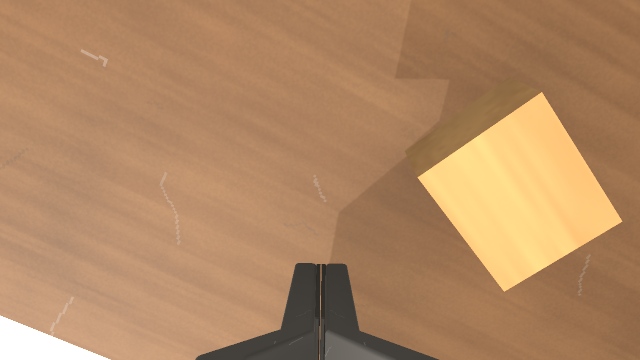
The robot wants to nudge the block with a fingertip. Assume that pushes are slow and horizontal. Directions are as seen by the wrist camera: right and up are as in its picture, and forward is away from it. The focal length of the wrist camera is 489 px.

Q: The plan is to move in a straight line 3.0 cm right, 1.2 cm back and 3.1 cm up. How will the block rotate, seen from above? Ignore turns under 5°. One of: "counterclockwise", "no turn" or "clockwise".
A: clockwise
